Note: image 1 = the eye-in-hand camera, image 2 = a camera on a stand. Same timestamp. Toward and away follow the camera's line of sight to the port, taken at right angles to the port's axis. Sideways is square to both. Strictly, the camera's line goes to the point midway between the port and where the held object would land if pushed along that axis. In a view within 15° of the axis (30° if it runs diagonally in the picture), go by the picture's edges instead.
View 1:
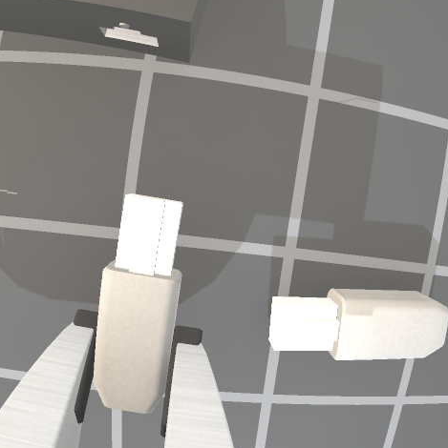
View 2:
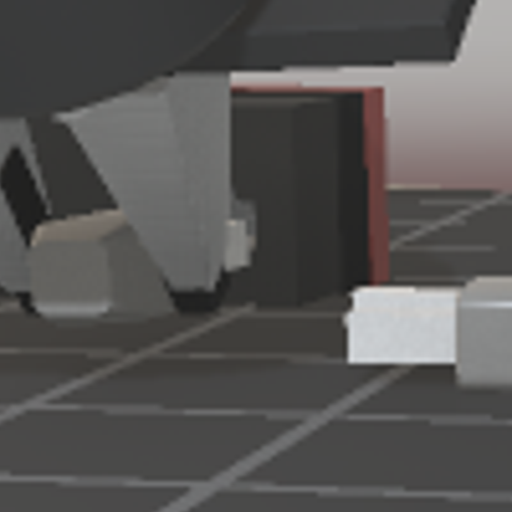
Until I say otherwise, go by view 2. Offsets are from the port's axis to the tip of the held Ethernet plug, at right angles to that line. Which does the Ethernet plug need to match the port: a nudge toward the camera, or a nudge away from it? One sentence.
It needs a nudge away from the camera.
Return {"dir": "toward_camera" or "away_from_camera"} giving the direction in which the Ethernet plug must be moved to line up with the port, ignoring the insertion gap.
{"dir": "away_from_camera"}
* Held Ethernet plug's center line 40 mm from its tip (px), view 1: (131, 377)
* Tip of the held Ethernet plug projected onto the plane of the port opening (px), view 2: (299, 218)
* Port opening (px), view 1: (129, 36)
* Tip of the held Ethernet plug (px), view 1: (155, 198)
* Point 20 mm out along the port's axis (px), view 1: (104, 127)
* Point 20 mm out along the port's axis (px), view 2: (163, 238)
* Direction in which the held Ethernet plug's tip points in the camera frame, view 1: [0.19, -0.97, -0.14]
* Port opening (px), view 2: (220, 223)
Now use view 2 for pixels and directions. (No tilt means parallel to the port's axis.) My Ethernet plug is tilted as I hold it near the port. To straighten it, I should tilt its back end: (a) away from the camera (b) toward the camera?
a
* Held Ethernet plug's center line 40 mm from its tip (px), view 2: (90, 272)
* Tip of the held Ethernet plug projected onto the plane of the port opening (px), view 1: (193, 48)
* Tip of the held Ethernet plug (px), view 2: (211, 242)
